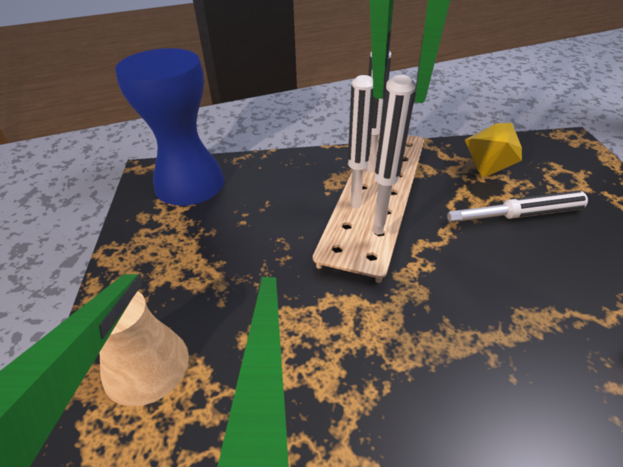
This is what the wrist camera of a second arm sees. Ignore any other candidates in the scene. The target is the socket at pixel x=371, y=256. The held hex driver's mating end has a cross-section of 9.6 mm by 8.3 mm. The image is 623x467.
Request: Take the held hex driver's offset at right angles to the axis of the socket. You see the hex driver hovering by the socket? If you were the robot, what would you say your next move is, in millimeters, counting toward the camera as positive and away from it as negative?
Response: +14.5 mm
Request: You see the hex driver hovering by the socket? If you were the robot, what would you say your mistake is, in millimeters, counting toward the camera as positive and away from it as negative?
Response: -14.5 mm
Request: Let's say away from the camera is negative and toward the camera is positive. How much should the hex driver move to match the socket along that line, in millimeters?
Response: +14.5 mm
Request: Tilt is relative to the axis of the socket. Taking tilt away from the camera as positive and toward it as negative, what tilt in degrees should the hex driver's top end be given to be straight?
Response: +5°
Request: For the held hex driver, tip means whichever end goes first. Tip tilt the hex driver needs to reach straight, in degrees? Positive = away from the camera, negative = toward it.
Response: -5°
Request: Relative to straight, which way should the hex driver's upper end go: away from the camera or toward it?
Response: Its upper end should go away from the camera.
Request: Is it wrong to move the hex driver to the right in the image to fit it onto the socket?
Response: Yes
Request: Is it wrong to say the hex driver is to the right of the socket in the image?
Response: No
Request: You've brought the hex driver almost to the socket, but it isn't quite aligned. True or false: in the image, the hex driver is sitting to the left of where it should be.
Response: False
